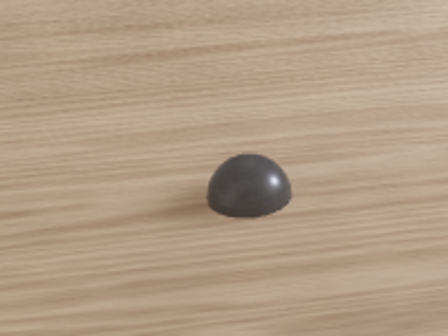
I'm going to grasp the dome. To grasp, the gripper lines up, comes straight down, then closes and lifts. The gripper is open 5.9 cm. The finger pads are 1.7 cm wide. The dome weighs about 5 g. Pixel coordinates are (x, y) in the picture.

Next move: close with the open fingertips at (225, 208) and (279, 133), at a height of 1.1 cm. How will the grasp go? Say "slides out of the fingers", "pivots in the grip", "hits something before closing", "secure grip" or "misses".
slides out of the fingers
